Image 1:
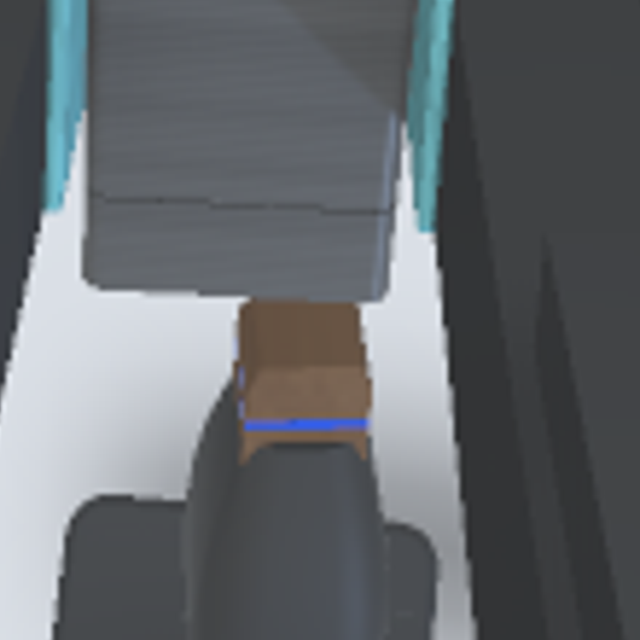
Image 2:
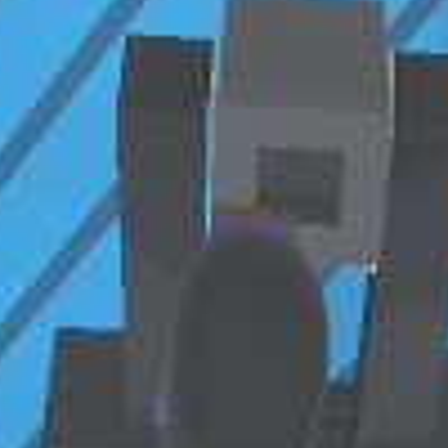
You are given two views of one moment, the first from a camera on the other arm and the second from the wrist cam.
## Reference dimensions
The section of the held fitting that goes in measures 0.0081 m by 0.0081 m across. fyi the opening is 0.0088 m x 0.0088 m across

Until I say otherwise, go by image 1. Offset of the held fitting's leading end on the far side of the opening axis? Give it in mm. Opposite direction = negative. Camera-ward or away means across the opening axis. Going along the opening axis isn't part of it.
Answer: +2

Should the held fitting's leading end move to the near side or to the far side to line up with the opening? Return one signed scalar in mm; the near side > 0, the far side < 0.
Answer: +2

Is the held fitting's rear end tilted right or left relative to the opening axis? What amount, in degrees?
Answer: left, 1°

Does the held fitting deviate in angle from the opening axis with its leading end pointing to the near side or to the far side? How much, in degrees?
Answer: 0°

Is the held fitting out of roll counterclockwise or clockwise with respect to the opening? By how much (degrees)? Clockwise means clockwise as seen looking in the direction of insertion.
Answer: clockwise, 6°
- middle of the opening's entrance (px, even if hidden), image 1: [241, 193]
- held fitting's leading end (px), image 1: [306, 330]
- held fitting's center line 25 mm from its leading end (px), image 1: [281, 591]
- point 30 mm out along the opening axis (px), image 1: [220, 531]
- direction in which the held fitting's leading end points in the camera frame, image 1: [0.08, -0.86, -0.51]
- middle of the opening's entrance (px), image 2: [299, 187]
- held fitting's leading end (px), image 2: [249, 235]
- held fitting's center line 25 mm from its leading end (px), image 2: [242, 392]
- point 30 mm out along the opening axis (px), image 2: [295, 359]
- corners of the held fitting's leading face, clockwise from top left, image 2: [220, 201], [288, 211], [277, 269], [210, 259]
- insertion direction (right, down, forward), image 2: [-0.01, -0.62, 0.78]
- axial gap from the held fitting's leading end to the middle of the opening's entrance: 13 mm
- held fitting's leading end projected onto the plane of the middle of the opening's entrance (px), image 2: [253, 166]
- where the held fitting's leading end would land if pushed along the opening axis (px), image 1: [318, 175]
